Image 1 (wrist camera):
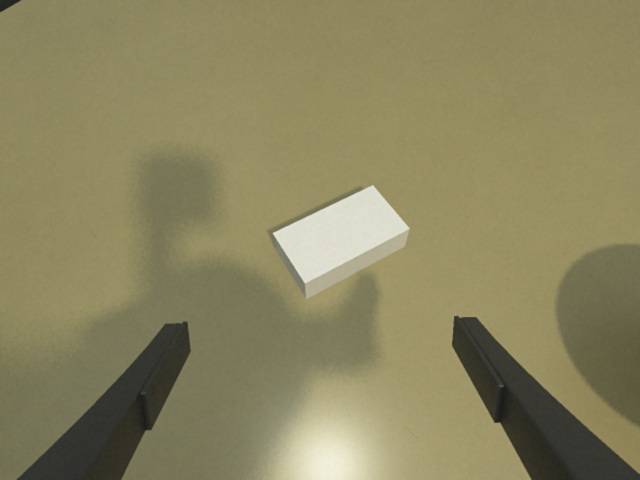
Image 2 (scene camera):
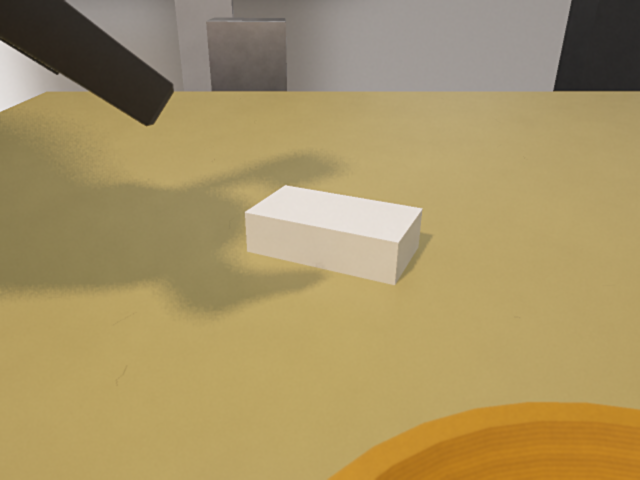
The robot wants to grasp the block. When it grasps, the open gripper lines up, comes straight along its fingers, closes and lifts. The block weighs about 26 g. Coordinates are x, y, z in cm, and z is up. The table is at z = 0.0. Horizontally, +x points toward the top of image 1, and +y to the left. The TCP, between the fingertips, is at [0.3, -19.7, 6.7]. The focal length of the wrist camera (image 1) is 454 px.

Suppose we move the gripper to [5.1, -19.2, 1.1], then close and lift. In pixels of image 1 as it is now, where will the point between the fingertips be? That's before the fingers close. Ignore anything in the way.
[312, 278]

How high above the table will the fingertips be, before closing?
1.1 cm

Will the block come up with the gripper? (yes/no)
no
